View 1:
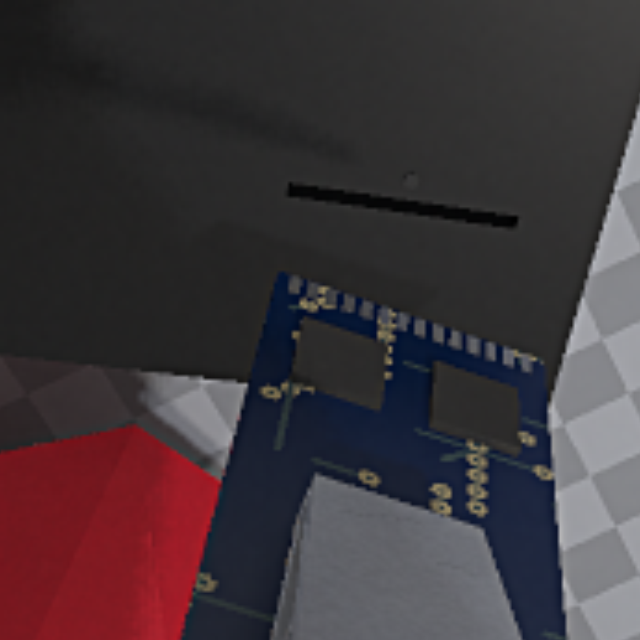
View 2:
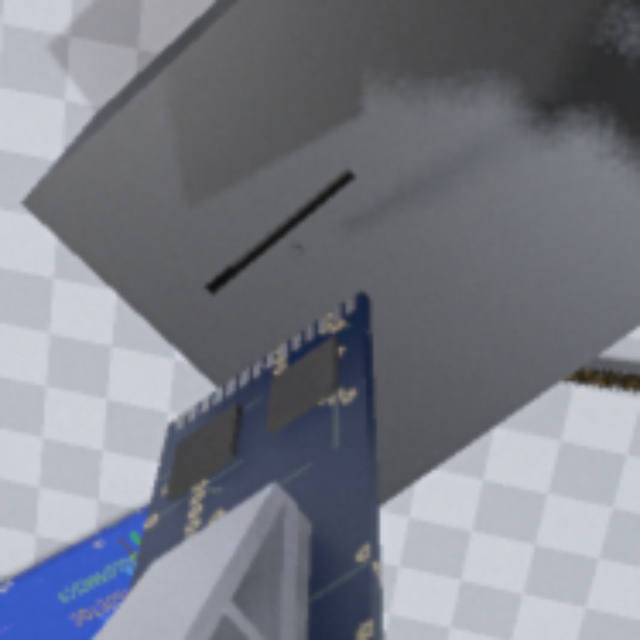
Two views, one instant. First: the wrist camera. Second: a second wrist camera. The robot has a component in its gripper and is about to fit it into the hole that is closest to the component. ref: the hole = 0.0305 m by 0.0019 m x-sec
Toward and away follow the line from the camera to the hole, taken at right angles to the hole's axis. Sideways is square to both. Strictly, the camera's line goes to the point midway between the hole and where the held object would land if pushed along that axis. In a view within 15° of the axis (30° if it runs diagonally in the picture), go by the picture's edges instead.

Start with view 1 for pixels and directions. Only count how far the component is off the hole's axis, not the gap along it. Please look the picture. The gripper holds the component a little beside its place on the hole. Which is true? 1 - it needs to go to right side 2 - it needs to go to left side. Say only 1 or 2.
1
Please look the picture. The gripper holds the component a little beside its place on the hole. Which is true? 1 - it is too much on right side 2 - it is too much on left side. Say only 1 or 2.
2
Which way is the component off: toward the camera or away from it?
Toward the camera, 5 mm.
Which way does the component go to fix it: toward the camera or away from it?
Away from the camera, 5 mm.
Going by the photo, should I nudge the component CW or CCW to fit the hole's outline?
Nudge it 7° CCW.
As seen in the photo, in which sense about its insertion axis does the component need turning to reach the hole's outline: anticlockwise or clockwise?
anticlockwise
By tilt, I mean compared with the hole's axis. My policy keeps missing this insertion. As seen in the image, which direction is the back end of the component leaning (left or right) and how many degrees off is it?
Left, 8 degrees
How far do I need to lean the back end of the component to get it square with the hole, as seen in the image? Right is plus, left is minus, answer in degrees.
8°
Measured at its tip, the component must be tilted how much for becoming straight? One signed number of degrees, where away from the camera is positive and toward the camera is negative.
-6°
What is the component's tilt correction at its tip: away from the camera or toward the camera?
The tip needs 6° toward the camera.
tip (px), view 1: (410, 321)
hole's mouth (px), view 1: (404, 206)
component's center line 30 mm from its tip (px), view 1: (397, 479)
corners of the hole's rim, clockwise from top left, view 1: (288, 182), (519, 216), (515, 229), (285, 196)
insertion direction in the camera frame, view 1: [-0.16, -0.36, 0.92]
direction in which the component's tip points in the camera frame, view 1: [0.00, -0.29, 0.96]
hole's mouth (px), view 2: (278, 233)
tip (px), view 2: (268, 361)
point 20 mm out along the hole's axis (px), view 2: (248, 302)
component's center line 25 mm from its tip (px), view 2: (255, 471)
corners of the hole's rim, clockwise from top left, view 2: (203, 286), (347, 167), (357, 176), (212, 295)
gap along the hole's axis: 34 mm
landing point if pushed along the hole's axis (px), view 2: (316, 233)
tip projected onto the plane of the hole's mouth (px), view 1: (377, 175)
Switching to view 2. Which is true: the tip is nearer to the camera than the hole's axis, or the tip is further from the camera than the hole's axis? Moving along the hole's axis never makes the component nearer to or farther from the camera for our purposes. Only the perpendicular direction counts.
nearer
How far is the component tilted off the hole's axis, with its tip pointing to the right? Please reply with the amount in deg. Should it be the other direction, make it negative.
-7
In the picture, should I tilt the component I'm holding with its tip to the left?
No
